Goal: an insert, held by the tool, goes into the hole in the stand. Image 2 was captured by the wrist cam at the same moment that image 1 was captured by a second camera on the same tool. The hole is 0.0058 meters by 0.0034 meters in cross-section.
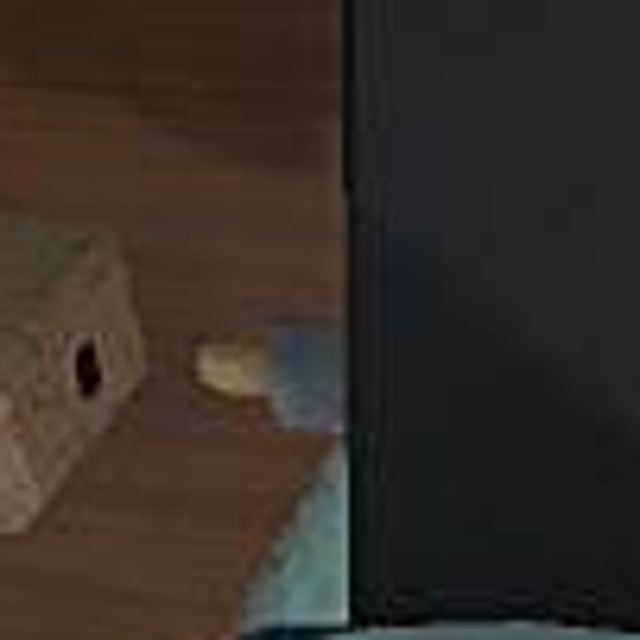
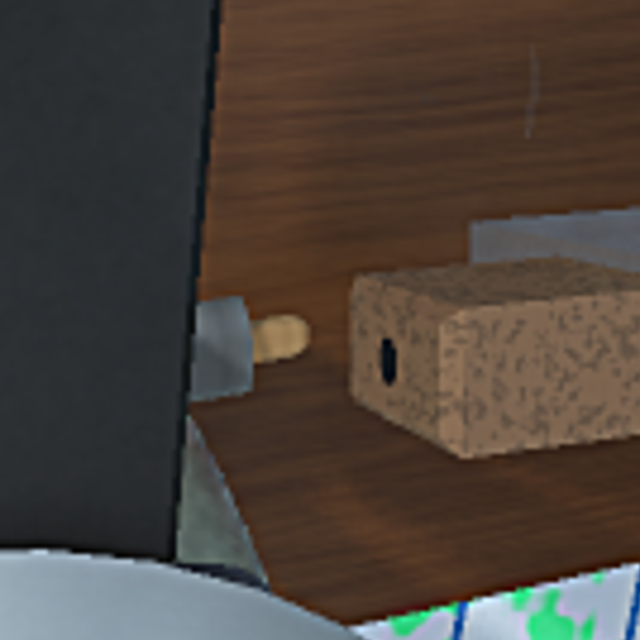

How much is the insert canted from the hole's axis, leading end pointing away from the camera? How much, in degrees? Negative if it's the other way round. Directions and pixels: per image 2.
-1
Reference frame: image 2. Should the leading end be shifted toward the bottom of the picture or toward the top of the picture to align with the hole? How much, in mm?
down, 4.4 mm
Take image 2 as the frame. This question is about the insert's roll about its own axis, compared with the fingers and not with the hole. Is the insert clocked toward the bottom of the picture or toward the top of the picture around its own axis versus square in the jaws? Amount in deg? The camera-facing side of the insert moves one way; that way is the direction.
Can't tell exactly from this view: probably between 35° up and 5° up. A closer look or another angle would help.
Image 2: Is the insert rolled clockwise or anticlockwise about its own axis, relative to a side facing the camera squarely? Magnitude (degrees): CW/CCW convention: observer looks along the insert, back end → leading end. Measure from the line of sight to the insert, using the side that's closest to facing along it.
Unclear from this view: probably between 23° clockwise and 28° anticlockwise. A closer look or another angle would help.
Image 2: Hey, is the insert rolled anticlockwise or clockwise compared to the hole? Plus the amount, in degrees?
Unclear from this view: somewhere between 11° clockwise and 18° anticlockwise. A closer look or another angle would help.
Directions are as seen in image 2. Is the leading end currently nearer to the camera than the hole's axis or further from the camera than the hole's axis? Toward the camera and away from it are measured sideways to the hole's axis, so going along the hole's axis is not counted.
further
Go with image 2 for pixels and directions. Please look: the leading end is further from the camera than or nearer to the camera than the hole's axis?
further
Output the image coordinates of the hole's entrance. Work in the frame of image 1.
[88, 370]
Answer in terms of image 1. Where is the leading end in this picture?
[202, 363]
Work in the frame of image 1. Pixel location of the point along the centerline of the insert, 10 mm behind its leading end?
[300, 373]
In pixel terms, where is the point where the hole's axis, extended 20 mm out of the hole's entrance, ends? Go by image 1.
[294, 402]
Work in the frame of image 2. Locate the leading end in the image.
[304, 333]
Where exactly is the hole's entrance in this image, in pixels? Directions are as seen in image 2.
[388, 361]
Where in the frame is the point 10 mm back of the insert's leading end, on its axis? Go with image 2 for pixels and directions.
[228, 346]
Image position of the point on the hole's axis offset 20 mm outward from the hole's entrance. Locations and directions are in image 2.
[230, 379]
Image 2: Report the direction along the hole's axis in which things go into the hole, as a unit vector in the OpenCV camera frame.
[0.97, -0.08, 0.25]
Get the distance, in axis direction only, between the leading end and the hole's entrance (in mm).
7.6 mm
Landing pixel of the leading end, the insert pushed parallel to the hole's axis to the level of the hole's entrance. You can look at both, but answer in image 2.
[361, 327]
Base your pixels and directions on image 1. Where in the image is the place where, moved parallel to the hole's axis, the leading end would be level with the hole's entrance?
[128, 352]
